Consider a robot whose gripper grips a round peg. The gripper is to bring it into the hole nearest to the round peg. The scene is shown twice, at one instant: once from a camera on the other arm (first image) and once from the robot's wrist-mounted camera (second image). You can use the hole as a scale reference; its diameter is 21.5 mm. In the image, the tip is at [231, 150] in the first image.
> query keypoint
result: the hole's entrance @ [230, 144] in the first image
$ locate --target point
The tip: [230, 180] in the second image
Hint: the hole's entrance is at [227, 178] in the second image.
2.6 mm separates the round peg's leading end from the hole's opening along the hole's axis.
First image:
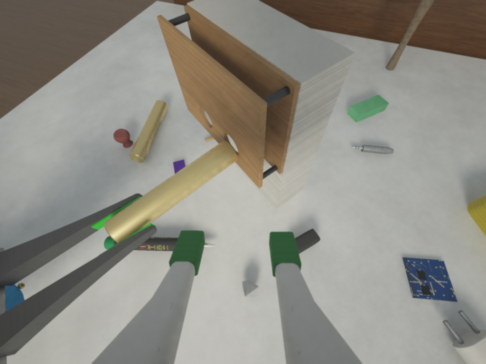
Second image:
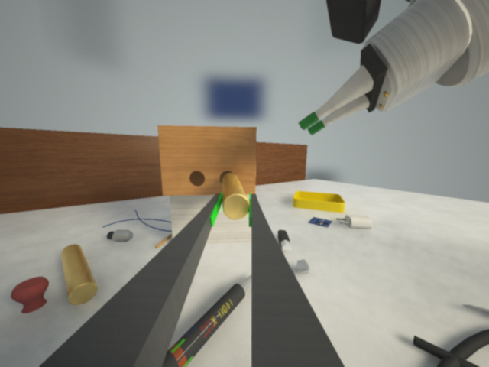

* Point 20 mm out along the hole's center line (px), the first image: [211, 156]
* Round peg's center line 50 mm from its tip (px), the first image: [182, 184]
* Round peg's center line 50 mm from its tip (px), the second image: [232, 188]
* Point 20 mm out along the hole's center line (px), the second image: [226, 180]
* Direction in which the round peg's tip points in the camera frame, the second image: [-0.12, -0.20, 0.97]
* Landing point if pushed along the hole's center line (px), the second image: [230, 179]
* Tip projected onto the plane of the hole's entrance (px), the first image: [233, 148]

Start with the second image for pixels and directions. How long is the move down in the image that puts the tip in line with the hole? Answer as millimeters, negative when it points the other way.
-1.6

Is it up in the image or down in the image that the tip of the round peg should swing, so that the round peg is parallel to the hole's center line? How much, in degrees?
Down, 2°

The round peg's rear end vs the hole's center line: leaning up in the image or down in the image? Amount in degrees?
Down, 2°

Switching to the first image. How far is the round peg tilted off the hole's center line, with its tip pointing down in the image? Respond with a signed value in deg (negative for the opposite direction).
-4

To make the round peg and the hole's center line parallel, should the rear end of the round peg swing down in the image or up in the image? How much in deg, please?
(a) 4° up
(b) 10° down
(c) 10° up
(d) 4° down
a
